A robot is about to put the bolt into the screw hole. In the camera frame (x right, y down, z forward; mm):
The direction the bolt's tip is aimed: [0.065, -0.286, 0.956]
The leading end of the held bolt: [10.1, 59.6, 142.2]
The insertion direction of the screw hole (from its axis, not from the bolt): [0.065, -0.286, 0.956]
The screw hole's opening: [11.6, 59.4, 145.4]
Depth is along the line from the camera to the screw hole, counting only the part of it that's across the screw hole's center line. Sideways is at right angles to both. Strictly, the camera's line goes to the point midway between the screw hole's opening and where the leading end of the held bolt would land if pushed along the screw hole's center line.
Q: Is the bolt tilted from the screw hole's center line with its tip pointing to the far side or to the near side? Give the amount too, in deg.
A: 0.0°

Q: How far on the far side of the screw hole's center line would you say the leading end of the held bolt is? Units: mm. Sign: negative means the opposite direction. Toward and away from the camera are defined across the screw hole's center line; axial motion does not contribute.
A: -1

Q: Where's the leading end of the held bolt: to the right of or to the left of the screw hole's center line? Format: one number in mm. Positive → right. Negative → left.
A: -1
